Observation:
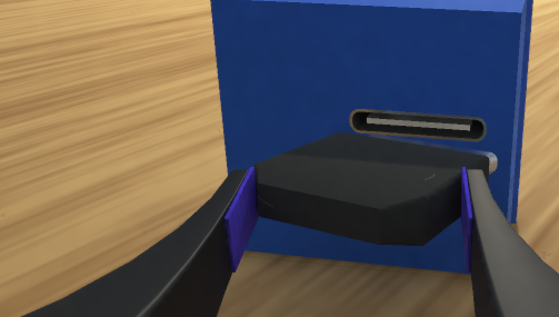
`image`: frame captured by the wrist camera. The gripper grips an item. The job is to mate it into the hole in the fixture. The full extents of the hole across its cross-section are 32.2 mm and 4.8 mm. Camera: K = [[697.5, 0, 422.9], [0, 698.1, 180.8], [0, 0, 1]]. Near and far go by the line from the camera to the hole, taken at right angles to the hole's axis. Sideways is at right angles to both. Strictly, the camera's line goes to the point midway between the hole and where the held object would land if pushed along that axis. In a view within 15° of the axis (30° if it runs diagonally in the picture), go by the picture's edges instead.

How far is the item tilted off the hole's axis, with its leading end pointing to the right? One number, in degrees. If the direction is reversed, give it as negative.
17
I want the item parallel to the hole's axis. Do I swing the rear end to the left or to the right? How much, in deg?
17 degrees right
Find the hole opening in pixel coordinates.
x=417, y=125
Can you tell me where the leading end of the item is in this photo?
x=431, y=152
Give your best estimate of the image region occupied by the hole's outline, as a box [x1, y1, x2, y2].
[352, 111, 483, 138]
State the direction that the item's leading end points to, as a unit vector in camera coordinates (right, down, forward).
[0.44, -0.27, 0.86]
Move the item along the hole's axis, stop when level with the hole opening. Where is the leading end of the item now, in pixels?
x=439, y=134
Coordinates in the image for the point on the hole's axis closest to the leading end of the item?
x=406, y=142
